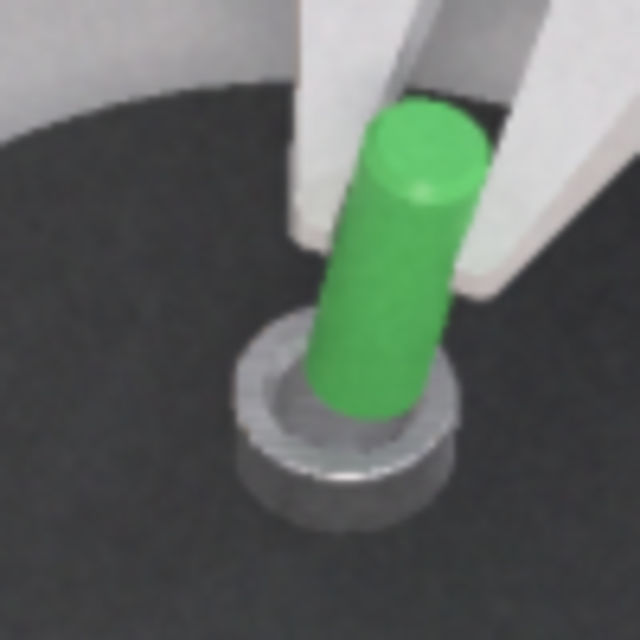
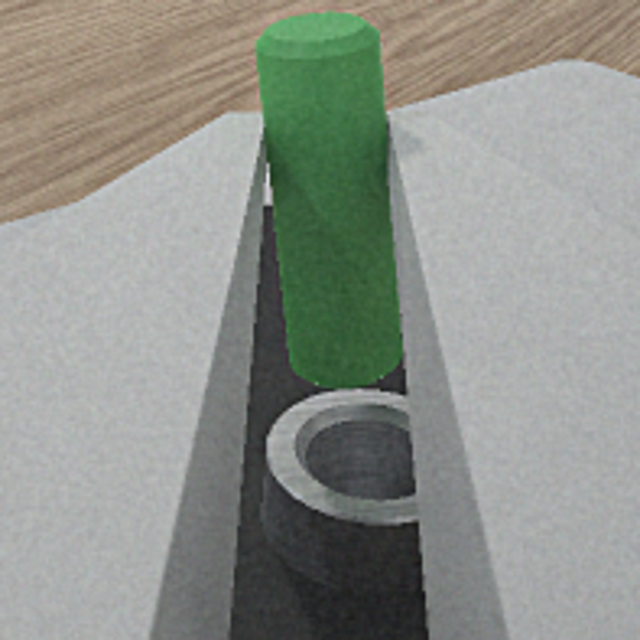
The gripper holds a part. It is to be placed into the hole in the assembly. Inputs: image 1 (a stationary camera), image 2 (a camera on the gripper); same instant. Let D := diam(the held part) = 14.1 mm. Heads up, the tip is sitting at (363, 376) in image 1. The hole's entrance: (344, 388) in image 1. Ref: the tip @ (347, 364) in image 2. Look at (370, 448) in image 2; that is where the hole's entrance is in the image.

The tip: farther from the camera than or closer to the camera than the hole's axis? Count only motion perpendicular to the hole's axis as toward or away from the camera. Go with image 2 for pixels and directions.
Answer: Farther
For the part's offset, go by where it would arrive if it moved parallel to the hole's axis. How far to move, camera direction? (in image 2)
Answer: 4.3 mm toward the camera.
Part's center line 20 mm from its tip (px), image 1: (392, 272)
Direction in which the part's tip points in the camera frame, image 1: [-0.19, 0.54, 0.82]
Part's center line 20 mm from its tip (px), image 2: (333, 218)
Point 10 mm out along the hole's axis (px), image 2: (377, 380)
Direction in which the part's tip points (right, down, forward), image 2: [0.08, 0.93, 0.36]
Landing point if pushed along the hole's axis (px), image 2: (341, 424)
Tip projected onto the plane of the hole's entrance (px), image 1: (362, 425)
